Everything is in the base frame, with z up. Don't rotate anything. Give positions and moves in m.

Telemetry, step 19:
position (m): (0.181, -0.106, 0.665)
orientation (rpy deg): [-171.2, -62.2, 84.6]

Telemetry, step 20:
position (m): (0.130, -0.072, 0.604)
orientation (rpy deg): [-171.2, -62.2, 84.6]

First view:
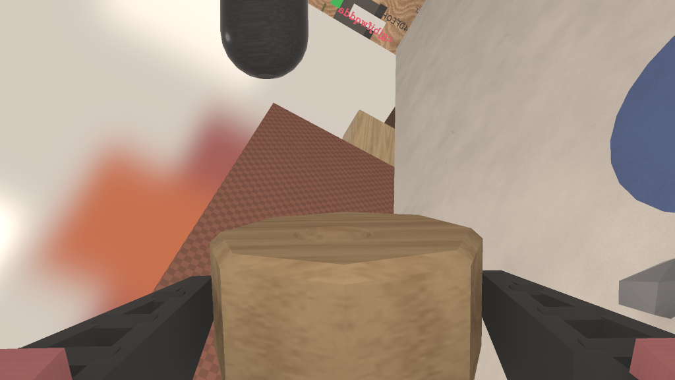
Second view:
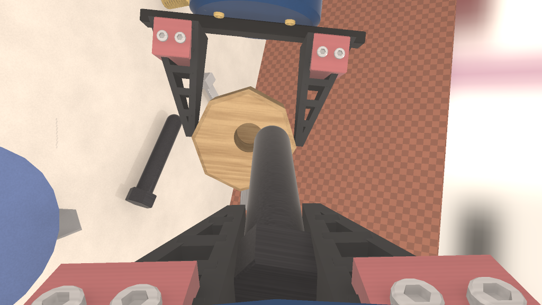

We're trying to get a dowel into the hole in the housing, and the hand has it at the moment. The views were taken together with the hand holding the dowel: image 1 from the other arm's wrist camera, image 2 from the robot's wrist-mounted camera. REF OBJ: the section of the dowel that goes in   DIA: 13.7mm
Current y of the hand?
-0.072

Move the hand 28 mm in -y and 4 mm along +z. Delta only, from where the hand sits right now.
(0.000, -0.028, 0.004)
